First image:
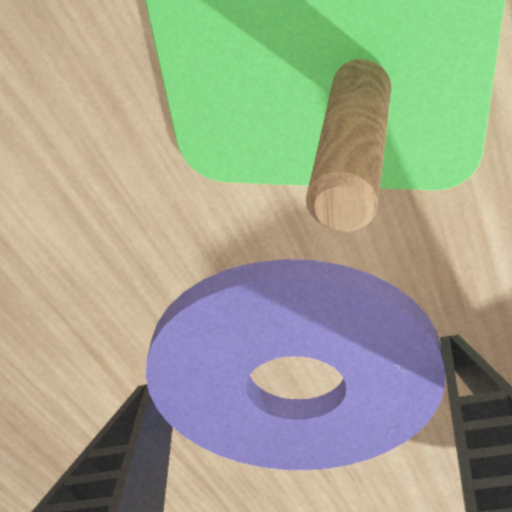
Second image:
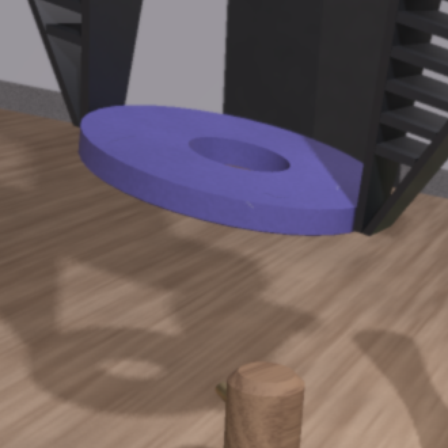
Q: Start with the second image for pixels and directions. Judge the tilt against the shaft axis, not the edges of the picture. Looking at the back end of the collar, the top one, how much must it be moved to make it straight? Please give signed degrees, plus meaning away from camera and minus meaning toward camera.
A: +4°
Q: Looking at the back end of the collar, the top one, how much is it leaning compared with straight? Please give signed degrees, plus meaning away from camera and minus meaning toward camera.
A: -4°
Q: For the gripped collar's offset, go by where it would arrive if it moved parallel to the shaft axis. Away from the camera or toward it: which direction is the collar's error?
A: Toward the camera.
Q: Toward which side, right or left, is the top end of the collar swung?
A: right
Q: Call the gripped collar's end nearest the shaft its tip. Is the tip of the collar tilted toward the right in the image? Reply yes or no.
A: no
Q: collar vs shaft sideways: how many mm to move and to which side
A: 7.3 mm, right
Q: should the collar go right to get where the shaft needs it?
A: yes
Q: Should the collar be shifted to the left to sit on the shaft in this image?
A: No
